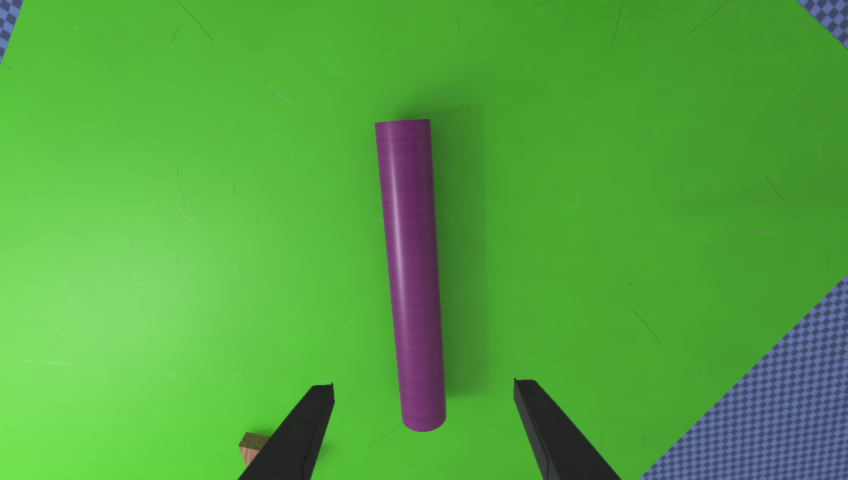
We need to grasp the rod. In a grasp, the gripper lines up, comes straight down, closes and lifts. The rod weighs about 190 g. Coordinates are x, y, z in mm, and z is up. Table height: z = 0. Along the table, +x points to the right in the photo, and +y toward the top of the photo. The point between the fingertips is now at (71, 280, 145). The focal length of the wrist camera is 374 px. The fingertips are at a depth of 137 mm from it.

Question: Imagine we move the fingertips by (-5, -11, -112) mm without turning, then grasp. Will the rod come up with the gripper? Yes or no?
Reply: No
